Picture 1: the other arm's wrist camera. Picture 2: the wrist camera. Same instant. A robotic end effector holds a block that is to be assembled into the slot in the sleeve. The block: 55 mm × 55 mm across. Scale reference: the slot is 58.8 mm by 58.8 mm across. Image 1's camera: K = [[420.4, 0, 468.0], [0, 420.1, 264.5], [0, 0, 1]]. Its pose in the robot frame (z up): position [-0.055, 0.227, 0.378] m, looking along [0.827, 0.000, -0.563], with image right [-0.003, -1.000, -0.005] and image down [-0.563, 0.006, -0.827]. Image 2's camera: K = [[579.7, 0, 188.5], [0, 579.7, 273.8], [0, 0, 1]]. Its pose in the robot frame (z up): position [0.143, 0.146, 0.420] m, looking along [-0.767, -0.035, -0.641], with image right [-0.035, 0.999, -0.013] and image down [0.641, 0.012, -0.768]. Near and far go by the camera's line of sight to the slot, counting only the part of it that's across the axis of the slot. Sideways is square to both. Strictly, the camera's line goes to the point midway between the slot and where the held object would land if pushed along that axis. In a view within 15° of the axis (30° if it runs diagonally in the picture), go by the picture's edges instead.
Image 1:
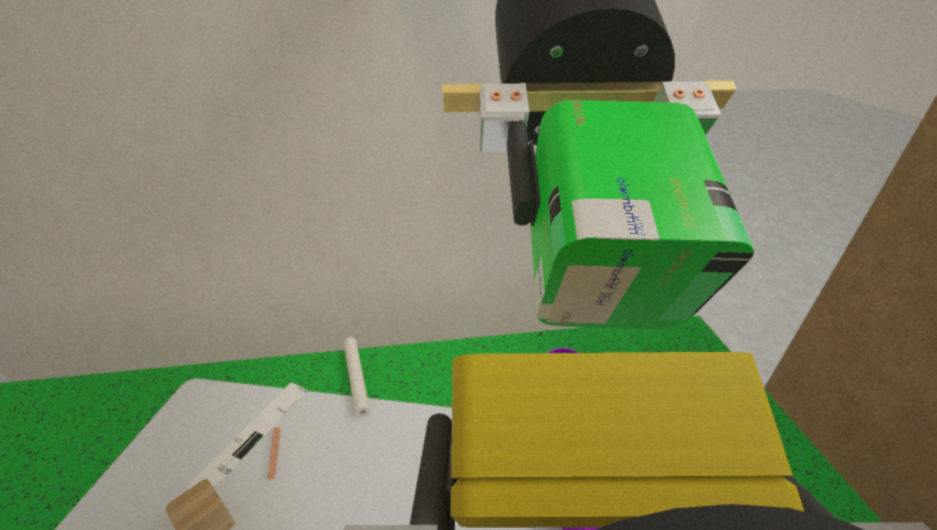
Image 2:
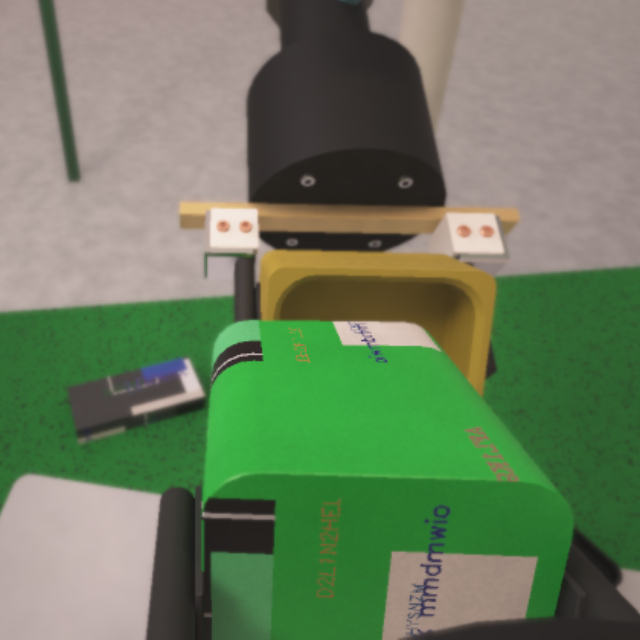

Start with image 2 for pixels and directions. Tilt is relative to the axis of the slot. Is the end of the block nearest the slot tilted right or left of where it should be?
right
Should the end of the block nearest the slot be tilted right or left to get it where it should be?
left
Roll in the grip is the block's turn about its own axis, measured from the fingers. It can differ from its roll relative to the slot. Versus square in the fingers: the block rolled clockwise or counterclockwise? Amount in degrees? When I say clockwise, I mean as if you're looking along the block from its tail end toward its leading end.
0 deg
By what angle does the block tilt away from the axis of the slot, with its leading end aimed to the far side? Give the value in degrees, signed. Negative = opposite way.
-4
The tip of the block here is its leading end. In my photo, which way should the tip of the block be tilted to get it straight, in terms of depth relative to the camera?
Away from the camera
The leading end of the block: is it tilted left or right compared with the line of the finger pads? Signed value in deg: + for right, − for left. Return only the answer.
3
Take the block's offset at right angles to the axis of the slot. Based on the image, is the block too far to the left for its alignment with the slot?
Yes
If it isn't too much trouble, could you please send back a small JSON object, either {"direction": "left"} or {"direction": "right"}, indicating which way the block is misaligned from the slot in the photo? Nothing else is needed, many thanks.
{"direction": "left"}
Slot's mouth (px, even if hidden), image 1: (574, 386)
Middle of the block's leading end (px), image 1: (631, 291)
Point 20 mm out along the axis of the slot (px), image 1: (566, 320)
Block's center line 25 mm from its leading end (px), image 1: (617, 229)
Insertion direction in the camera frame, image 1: [0.01, 0.88, -0.47]
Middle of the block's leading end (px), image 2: (319, 419)
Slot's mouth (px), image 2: (373, 376)
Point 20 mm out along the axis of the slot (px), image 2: (393, 404)
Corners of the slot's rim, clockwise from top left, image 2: (282, 280), (482, 285), (460, 466), (273, 460)
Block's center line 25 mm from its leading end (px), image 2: (336, 482)
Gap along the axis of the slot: 30 mm
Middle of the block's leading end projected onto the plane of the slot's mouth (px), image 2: (301, 376)
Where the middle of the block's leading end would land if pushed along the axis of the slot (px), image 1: (650, 385)
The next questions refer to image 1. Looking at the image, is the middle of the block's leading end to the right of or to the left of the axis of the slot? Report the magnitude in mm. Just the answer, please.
21 mm right
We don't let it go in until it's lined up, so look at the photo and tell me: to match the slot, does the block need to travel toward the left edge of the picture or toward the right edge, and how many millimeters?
Toward the left edge, 21 mm
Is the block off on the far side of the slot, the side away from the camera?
Yes
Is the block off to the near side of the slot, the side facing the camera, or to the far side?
far
